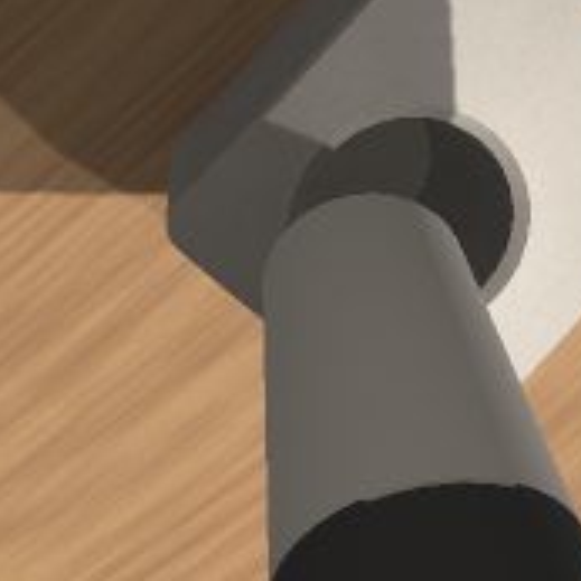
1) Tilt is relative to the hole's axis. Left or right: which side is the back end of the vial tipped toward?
Left
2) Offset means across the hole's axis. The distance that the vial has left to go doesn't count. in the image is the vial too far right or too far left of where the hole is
too far left
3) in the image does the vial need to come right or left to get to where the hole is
right
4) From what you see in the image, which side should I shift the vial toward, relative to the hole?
The right
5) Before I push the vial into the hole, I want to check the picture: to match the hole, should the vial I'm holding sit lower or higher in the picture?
higher
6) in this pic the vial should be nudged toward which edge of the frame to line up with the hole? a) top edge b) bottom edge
a
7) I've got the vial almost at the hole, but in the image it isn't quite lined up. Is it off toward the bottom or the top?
bottom
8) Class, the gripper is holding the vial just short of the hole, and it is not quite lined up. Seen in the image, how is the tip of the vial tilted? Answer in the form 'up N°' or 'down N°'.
up 10°
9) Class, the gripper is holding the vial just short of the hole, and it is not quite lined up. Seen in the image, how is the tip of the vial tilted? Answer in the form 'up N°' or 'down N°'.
up 10°
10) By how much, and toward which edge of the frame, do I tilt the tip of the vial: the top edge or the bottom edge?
10° toward the bottom edge
